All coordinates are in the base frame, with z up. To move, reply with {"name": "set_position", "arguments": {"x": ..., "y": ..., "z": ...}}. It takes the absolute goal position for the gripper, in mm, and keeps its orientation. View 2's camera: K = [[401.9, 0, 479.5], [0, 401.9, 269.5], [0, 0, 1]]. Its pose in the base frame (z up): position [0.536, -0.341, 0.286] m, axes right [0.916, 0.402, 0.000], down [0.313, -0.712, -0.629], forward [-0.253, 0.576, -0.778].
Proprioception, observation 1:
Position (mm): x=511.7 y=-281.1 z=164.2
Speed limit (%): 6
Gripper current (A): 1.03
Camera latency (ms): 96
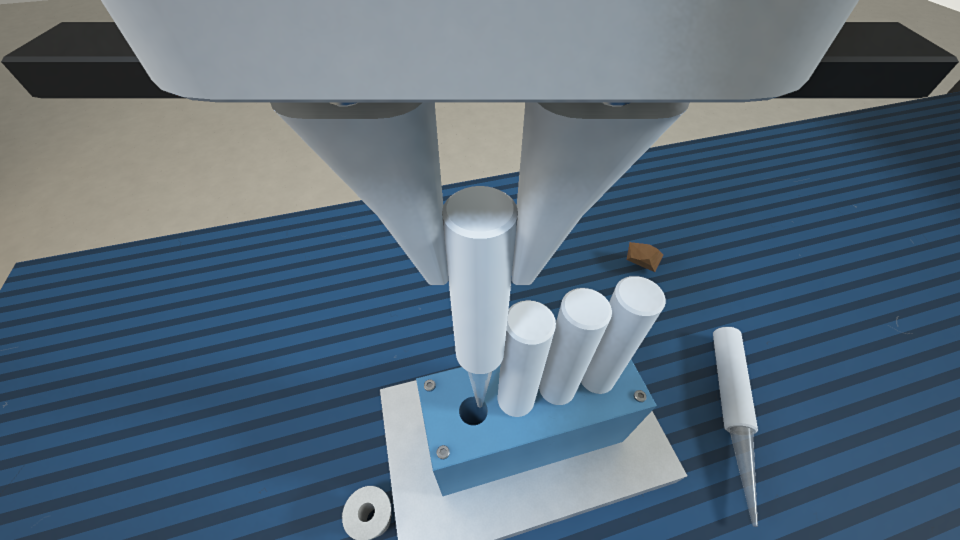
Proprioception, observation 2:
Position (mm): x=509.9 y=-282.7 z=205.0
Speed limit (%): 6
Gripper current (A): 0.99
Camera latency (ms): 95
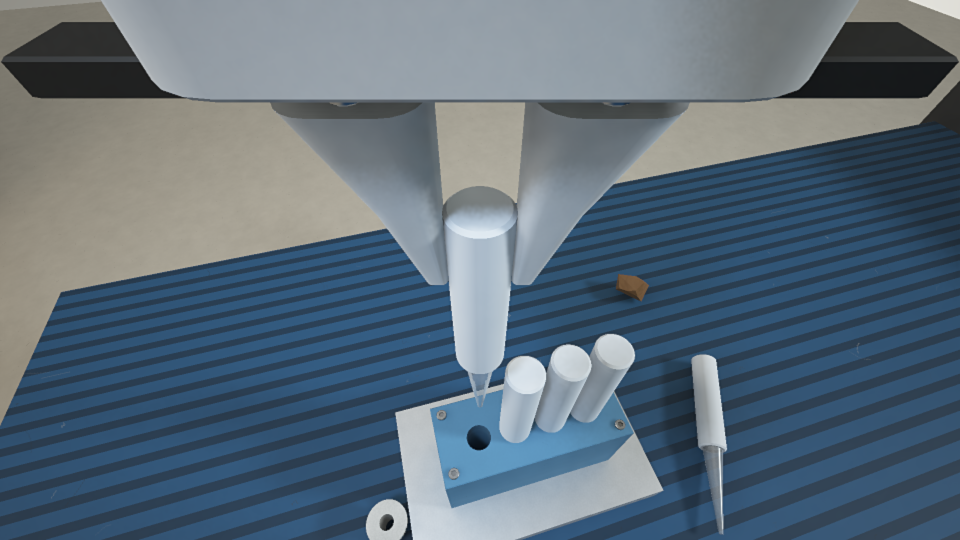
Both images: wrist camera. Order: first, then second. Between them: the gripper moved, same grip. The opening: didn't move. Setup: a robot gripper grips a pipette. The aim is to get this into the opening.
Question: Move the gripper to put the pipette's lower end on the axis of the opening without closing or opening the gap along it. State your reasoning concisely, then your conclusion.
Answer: Now at x=509.9 y=-282.7 z=205.0
Move by x=-0.2 y=-1.1 z=0.0
x: 509.9 - 0.2 = 509.7
y: -282.7 - 1.1 = -283.8
z: 205.0 + 0.0 = 205.0
Answer: {"name": "set_position", "arguments": {"x": 509.7, "y": -283.8, "z": 205.0}}
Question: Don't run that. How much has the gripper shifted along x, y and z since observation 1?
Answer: x=-1.8 y=-1.6 z=40.8
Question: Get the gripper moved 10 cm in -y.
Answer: {"name": "set_position", "arguments": {"x": 509.9, "y": -382.7, "z": 205.0}}
